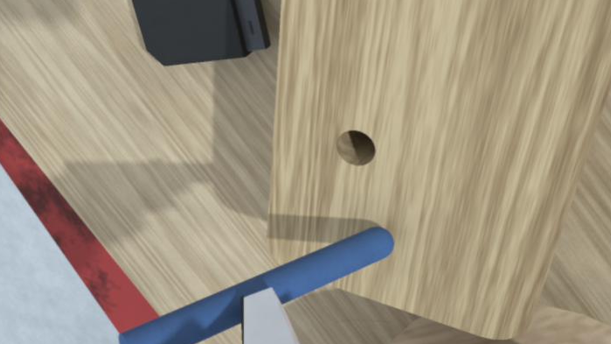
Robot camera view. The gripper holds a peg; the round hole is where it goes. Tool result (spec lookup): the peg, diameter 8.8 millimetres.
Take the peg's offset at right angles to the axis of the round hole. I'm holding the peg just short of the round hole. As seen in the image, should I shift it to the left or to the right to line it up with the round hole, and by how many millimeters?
To the left, 18.7 mm
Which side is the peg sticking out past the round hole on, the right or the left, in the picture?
right
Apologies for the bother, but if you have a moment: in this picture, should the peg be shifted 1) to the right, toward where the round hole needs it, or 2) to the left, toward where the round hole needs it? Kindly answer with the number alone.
2
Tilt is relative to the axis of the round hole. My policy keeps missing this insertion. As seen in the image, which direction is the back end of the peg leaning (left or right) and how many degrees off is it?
Left, 30.4 degrees
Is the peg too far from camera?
Yes
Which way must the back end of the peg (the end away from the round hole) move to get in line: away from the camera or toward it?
Toward it
